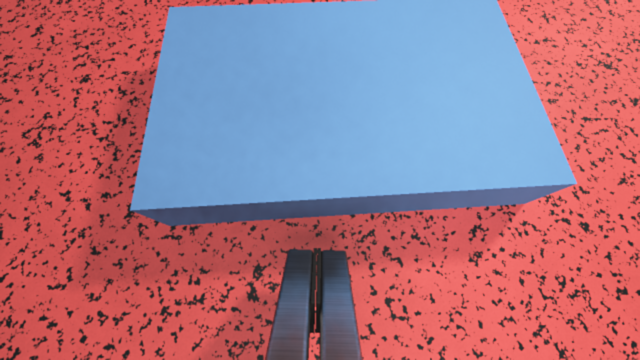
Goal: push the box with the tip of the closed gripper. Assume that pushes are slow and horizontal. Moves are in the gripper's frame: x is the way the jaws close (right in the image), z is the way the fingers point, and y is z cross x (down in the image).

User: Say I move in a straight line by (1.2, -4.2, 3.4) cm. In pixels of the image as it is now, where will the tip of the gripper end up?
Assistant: (344, 142)

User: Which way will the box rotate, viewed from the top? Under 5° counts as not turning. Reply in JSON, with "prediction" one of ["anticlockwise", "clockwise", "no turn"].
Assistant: {"prediction": "no turn"}
